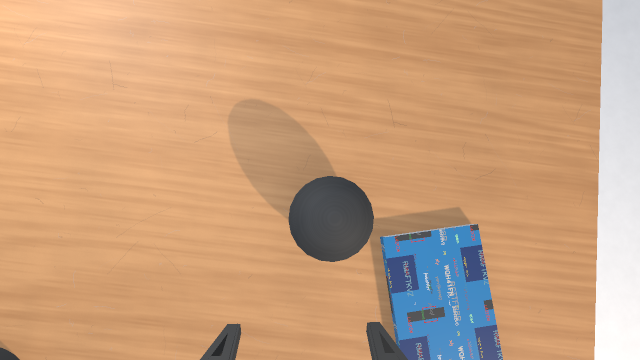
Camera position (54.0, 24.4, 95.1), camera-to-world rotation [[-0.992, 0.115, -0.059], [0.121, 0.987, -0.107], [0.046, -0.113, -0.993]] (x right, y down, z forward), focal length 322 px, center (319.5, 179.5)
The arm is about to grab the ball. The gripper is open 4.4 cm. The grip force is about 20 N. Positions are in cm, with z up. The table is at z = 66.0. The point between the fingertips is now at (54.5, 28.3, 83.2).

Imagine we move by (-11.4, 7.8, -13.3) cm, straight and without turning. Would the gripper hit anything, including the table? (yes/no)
no

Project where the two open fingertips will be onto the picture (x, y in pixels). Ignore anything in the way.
(437, 352) and (494, 351)

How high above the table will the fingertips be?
3.9 cm

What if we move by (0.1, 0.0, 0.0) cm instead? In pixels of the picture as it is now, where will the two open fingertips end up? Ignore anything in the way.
(237, 328) and (362, 327)

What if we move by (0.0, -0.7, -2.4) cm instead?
(250, 291) and (353, 290)
